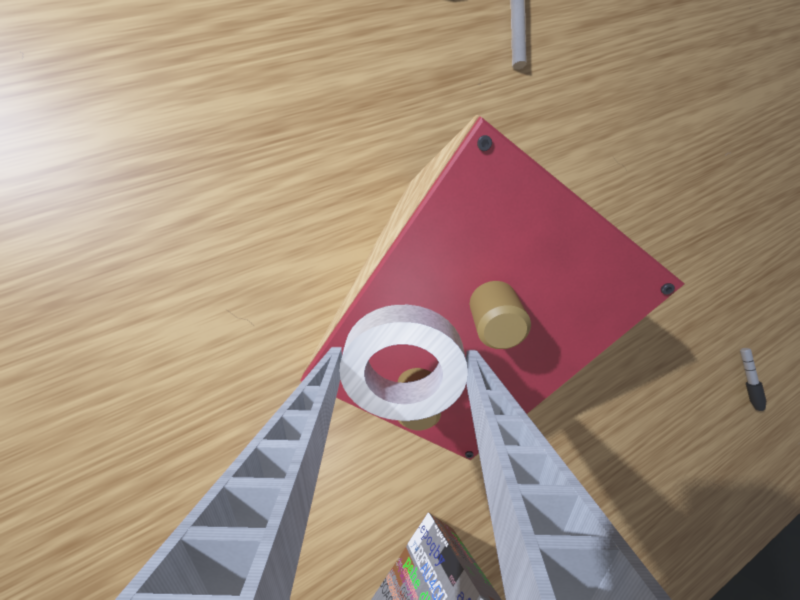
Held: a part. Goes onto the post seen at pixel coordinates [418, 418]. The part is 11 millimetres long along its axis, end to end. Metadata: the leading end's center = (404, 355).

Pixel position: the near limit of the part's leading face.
(402, 304)
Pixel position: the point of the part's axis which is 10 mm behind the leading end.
(403, 373)
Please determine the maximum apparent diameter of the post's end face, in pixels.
36
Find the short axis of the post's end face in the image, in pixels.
25
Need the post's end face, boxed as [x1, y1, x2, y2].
[400, 405, 436, 430]
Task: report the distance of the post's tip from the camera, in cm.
15.8 cm
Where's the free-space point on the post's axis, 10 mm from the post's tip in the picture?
(419, 437)
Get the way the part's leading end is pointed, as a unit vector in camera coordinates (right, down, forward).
[0.02, -0.50, 0.86]
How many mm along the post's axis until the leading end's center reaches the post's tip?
5 mm
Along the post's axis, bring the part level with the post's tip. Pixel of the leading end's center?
(404, 346)
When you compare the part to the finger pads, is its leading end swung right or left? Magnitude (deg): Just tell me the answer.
0°
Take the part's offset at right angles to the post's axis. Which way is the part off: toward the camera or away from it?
Toward the camera, 39 mm.
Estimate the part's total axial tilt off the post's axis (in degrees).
0
